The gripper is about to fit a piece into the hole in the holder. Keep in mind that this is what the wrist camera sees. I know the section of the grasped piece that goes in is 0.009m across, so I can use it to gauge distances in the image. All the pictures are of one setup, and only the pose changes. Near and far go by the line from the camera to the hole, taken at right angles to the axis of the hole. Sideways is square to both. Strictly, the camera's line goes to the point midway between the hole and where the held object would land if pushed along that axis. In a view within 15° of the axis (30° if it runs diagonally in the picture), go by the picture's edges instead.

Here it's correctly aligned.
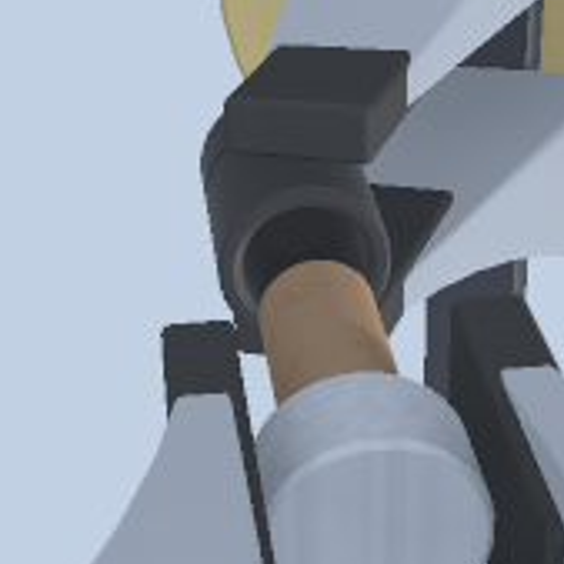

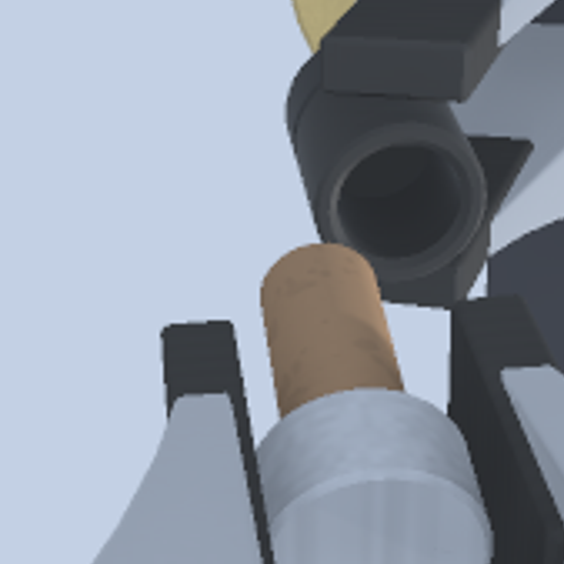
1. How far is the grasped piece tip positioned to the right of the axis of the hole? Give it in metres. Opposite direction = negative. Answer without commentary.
-0.0082
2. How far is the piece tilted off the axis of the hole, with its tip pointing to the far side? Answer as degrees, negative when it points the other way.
-6
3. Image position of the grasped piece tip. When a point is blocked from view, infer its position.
x=315, y=283
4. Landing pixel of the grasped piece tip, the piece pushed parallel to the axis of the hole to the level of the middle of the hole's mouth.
x=300, y=228

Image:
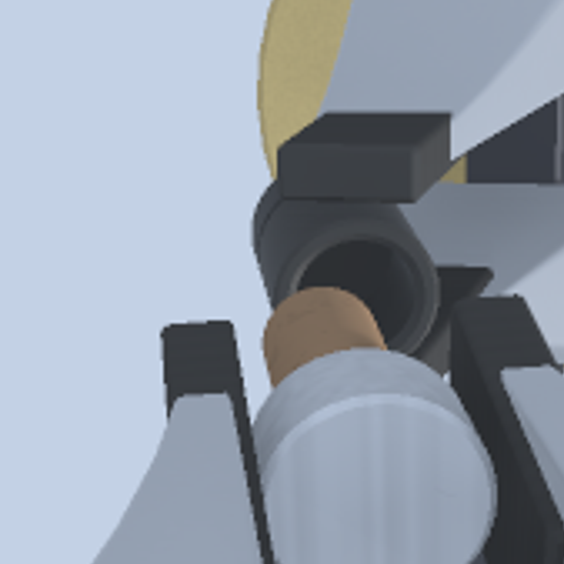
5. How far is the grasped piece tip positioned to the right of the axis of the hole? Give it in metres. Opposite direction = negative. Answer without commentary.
-0.0040
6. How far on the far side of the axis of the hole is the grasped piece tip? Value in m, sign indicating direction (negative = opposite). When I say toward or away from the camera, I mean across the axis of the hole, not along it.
-0.0025
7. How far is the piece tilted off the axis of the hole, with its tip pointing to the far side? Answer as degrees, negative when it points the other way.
0
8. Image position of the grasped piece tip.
x=317, y=336
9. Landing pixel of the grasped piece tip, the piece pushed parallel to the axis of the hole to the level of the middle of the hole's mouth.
x=302, y=293
